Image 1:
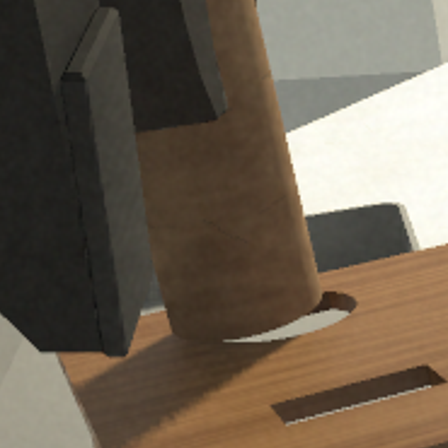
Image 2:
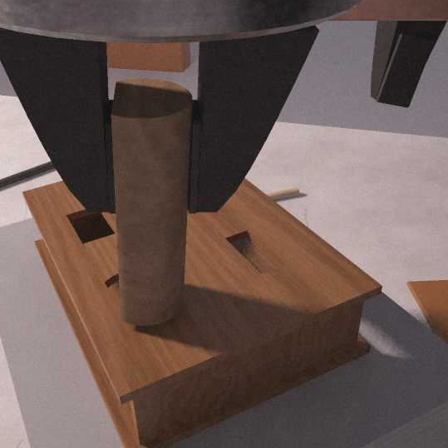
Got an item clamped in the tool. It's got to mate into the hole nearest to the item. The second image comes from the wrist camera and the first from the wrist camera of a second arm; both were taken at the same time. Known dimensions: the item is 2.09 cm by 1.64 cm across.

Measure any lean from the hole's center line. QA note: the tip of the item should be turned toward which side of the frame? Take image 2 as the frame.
Right
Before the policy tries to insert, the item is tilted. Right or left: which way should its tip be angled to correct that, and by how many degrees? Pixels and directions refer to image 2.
Right, 4 degrees
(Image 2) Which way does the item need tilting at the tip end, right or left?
Right
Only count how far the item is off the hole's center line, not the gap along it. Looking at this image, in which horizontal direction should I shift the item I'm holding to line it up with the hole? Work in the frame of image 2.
To the left.
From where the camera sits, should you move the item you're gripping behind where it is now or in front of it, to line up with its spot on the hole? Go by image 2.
Behind
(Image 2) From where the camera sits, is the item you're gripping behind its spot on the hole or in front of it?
In front
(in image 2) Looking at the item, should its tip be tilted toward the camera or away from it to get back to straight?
toward
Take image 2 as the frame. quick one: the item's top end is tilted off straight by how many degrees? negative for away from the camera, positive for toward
+2°
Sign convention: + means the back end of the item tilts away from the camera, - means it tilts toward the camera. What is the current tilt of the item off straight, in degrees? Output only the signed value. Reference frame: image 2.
-2
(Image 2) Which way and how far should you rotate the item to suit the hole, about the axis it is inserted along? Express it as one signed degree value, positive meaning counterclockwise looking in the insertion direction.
+24°
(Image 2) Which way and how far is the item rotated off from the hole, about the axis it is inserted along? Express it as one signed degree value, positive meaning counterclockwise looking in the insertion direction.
-24°
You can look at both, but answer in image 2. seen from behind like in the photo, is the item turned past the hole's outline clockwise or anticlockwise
clockwise
